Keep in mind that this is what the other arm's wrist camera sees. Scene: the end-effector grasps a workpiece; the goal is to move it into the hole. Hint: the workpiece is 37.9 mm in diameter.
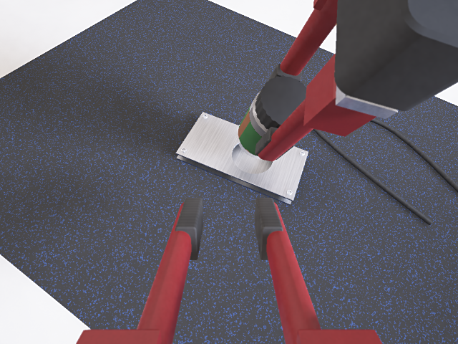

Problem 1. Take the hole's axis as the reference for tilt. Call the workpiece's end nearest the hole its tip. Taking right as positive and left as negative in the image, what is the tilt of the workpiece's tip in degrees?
-11°

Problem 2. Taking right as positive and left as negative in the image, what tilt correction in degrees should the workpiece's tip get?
11°

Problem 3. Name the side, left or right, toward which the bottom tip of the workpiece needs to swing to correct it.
right

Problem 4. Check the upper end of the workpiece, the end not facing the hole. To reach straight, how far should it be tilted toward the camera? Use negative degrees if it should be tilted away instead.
-13°

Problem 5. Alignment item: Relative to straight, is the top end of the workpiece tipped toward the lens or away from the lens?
The top end is tipped 13° toward the lens.
